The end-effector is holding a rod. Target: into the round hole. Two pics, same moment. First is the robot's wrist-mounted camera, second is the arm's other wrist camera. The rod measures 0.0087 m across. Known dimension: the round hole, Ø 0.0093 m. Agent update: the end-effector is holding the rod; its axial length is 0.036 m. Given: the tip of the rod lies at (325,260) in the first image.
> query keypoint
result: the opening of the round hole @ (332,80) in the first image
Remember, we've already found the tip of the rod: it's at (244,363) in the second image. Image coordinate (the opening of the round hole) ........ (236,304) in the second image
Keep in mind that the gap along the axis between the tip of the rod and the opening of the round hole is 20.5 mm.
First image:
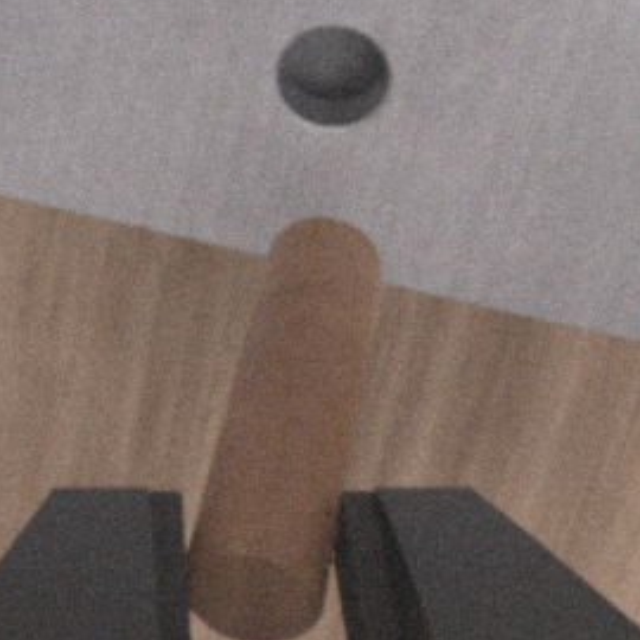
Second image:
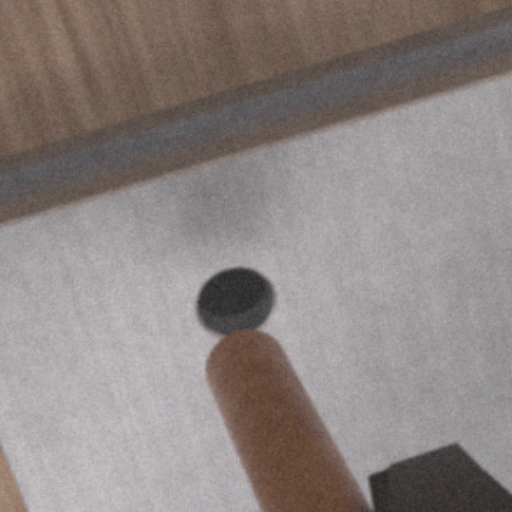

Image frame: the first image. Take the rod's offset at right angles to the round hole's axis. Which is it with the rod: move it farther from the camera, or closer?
Move it closer to the camera, 5.0 mm.

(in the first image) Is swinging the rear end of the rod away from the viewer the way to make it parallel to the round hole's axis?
no

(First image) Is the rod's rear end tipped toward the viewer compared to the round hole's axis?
no

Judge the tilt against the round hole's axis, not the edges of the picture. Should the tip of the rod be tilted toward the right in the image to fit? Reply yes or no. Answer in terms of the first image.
no

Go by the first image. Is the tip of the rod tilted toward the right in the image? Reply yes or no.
yes
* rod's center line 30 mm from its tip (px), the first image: (266,527)
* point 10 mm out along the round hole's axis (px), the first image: (326,136)
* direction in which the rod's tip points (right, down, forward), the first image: [0.23, -0.54, 0.81]
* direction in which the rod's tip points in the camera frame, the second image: [-0.19, -0.42, 0.89]
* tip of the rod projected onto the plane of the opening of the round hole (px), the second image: (214,274)
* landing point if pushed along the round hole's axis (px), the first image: (336,133)

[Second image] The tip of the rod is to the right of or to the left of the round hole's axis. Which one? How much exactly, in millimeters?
left, 1.3 mm

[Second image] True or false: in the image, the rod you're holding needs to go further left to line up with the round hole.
False
